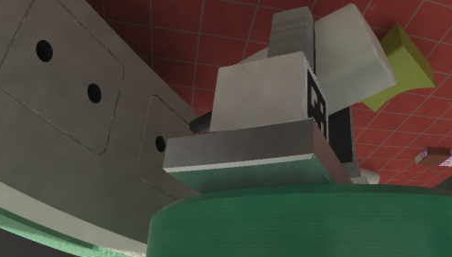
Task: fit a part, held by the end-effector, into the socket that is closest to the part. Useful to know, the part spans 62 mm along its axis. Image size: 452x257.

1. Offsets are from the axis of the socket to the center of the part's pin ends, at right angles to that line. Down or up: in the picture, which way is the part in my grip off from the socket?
up
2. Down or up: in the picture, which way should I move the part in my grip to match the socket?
down
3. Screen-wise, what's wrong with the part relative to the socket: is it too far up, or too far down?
It's too far up on the screen.
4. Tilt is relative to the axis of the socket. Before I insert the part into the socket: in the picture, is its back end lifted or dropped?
Lifted
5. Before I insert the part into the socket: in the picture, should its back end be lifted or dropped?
Dropped
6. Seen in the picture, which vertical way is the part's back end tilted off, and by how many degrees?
Up, 13°
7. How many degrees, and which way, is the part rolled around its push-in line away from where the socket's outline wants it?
22° counterclockwise.
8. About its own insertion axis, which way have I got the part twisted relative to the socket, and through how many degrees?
Counterclockwise, through 22 degrees.
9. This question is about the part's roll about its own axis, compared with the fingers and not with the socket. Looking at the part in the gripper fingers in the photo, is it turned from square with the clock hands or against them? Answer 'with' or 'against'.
against
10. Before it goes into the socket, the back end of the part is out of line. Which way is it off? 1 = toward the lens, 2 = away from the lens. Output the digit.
1
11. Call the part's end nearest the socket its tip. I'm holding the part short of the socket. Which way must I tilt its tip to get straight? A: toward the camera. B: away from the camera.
A
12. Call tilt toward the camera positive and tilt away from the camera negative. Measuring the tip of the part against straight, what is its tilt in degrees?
-4°
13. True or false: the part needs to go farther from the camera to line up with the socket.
False
